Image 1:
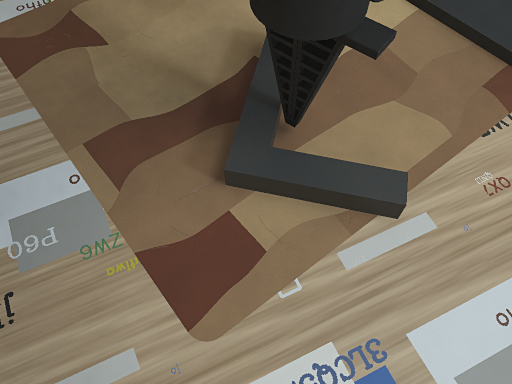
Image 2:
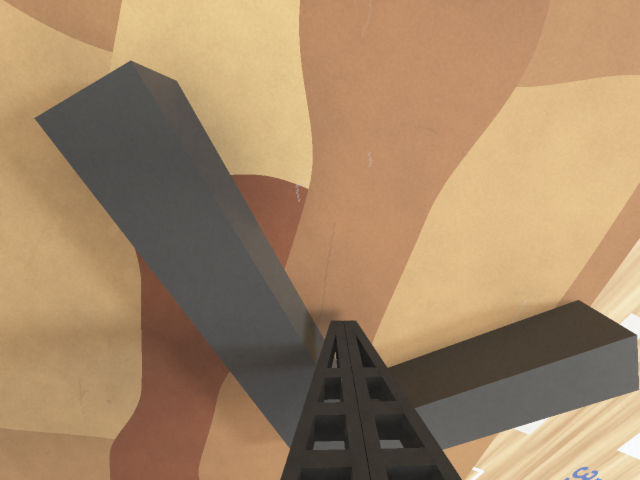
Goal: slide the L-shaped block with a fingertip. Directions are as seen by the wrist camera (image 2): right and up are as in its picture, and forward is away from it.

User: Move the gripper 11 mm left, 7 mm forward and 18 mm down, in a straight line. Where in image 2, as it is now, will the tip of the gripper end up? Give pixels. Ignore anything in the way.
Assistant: (313, 368)

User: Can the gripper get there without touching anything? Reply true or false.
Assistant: false
